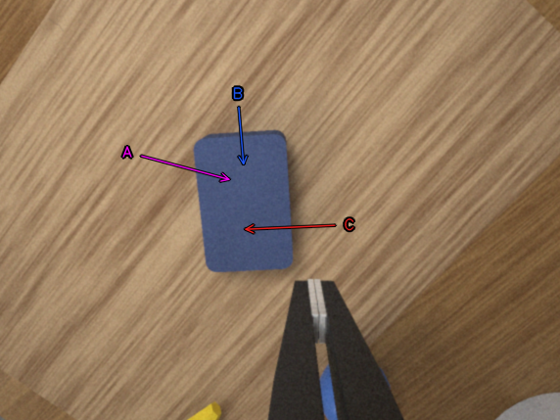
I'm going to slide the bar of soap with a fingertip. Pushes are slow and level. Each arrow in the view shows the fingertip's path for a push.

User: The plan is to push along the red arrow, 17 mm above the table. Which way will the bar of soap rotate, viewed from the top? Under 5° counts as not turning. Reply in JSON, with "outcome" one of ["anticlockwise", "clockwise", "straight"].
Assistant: {"outcome": "clockwise"}
